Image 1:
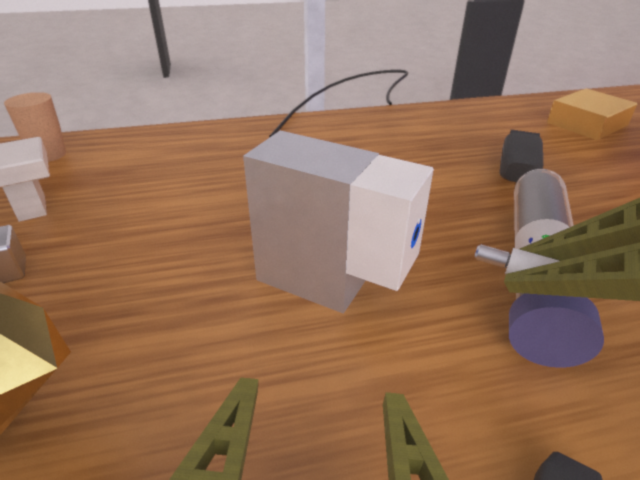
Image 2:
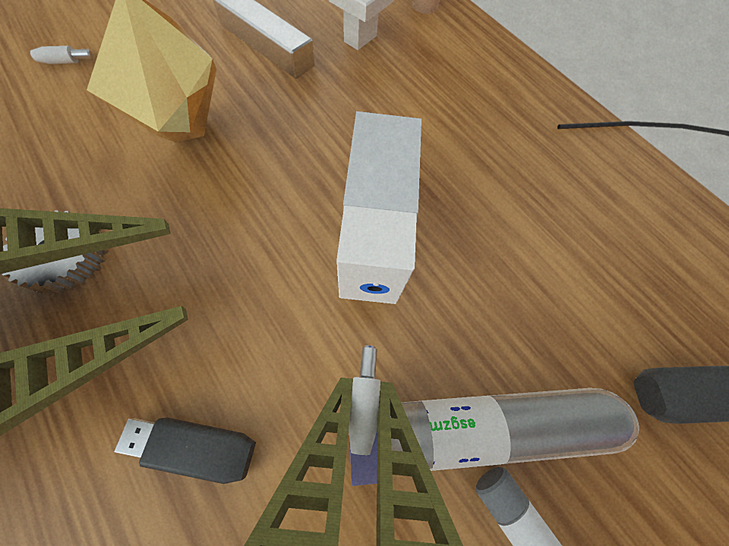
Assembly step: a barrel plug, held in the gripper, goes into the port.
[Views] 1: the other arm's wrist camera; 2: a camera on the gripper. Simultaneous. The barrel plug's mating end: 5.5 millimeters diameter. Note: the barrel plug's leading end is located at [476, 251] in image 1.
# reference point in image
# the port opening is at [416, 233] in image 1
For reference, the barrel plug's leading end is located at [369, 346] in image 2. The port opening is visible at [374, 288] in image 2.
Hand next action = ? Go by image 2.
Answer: It's lined up and straight, so guide it straight in.

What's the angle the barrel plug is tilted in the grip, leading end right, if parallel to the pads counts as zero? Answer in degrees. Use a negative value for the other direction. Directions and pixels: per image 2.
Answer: 0
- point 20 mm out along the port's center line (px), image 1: [471, 249]
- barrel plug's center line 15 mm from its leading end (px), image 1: [521, 264]
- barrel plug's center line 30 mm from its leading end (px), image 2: [361, 441]
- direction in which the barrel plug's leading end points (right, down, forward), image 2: [0.09, -0.92, 0.37]
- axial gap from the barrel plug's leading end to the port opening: 22 mm
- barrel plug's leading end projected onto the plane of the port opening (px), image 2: [374, 288]
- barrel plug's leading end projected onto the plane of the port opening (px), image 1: [416, 233]

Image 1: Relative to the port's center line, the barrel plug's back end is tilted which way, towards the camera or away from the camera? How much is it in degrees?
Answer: 0 degrees
